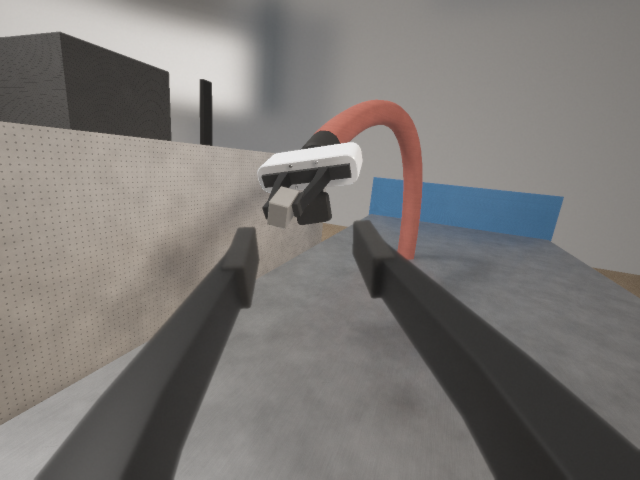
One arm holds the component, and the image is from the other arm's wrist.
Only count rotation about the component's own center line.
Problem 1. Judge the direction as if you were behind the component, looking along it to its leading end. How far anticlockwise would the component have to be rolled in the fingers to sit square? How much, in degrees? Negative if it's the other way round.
-22

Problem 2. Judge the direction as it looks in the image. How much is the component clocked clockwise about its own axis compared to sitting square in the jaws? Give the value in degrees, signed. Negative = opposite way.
22

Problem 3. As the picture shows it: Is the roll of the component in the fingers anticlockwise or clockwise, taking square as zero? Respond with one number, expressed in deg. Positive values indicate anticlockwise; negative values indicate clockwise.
-22
